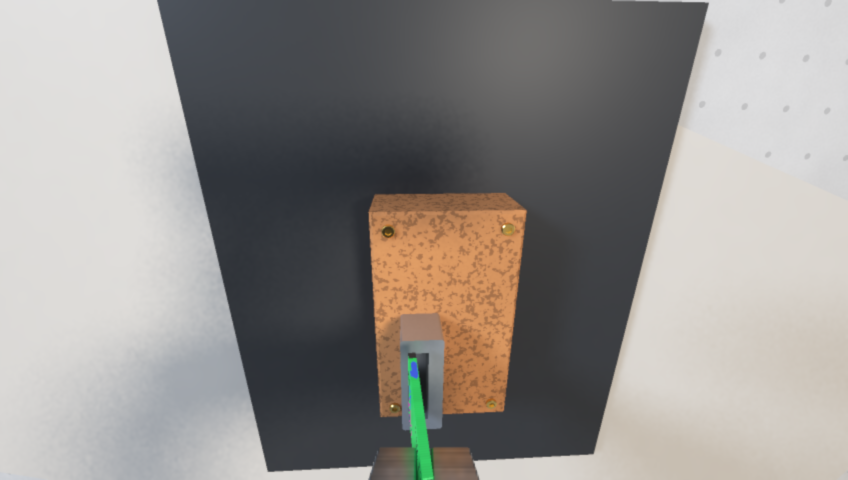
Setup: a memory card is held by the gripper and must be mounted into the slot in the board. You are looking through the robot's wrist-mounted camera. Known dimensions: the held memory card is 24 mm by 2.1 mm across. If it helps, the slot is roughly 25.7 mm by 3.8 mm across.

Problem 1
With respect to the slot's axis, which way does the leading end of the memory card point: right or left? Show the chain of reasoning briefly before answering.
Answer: Leading end at (411, 382)
20 mm back along its center line: (420, 453)
If it were straight, that would be at (413, 447)
The difference has a component of 5.9 px right
At about 4.27 px/mm, that's 5.9 / 4.27 = 1.4 mm
Its back end leans asin(1.4 / 20) = 4° that way, so its leading end points left
Answer: Left

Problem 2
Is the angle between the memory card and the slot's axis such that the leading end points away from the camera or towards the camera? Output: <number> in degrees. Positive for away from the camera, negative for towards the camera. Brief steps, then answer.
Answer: If it were straight, the memory card would be seen about 44° from end-on
It's seen about 50° from end-on
Its back end leans 50 - 44 = 6° away from the camera, so its leading end points towards the camera
Answer: -6

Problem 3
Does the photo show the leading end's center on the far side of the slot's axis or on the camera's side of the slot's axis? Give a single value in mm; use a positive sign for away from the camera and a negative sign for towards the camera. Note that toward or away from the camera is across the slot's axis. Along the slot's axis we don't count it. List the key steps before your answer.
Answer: Leading end at (411, 382), slot at (422, 387)
Gap along the axis ≈ 3.6 mm
Pushed straight in, it lands at (411, 373)
Its miss has a component of 14.4 px towards the camera
Scale that way ≈ 2.6 px/mm
Offset = 14.4 / 2.6 = 5.5 mm
Answer: -5.5

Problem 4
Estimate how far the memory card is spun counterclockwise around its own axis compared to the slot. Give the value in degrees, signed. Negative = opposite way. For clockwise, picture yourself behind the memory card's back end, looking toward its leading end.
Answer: 0

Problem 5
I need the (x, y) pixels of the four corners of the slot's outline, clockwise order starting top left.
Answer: (415, 353), (428, 352), (428, 418), (416, 419)

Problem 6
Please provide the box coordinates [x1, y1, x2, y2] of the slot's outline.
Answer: [415, 352, 428, 419]

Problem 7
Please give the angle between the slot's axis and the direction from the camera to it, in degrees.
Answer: 45°

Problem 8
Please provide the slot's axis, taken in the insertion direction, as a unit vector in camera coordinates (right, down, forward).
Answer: [-0.06, -0.35, 0.93]

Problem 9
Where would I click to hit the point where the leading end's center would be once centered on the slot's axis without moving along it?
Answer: (422, 396)
